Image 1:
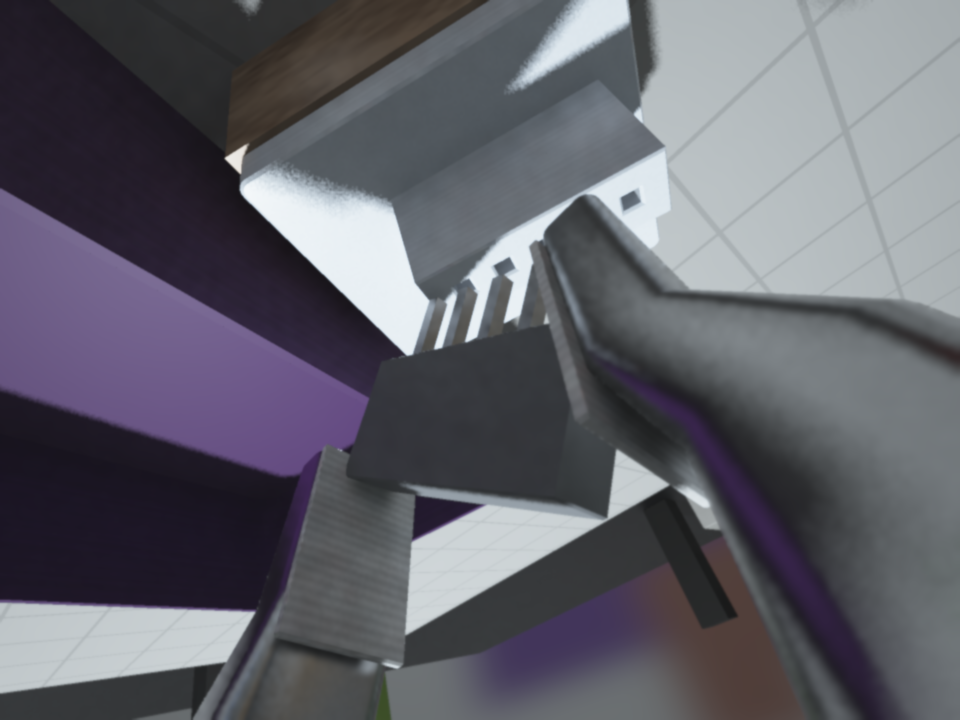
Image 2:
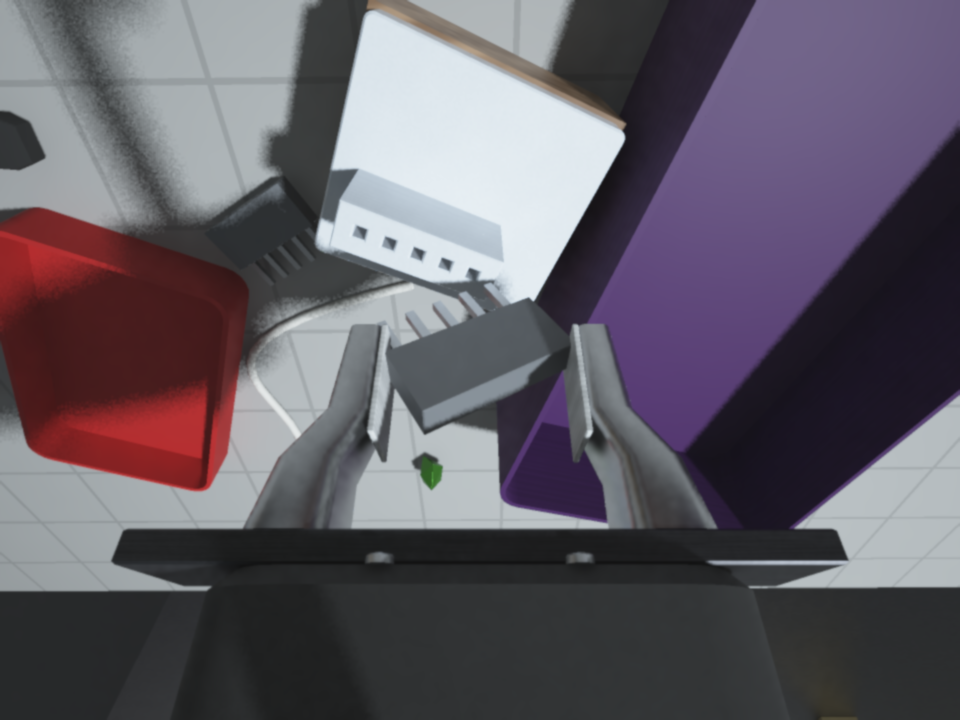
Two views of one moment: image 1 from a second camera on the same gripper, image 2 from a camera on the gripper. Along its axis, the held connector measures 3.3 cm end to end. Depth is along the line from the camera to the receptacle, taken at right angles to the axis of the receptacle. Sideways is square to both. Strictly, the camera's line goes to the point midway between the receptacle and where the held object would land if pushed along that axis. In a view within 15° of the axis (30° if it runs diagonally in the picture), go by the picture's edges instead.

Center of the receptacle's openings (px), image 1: (546, 246)
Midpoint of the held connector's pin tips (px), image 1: (503, 280)
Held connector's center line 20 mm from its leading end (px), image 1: (472, 402)
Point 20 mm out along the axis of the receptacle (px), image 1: (594, 329)
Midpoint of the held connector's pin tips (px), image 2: (436, 305)
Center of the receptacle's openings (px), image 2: (417, 254)
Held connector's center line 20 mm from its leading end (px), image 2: (475, 352)
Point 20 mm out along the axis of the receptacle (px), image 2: (408, 292)
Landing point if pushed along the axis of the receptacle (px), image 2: (438, 287)
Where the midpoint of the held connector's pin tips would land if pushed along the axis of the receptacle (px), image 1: (486, 242)
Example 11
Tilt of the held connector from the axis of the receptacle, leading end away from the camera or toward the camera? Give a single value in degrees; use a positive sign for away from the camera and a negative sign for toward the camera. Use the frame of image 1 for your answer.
-3
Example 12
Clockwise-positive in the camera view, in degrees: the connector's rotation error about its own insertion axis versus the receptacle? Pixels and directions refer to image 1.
-23°
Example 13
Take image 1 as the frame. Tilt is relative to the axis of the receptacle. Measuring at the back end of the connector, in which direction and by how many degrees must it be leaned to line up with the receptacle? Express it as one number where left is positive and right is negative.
-33°
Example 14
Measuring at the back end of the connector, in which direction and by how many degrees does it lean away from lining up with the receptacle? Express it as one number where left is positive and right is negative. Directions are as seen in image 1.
+33°
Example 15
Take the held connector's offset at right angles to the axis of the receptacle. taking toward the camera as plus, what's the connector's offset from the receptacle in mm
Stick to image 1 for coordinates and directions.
+7 mm
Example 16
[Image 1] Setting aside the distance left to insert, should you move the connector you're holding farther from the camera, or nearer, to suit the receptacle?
Farther
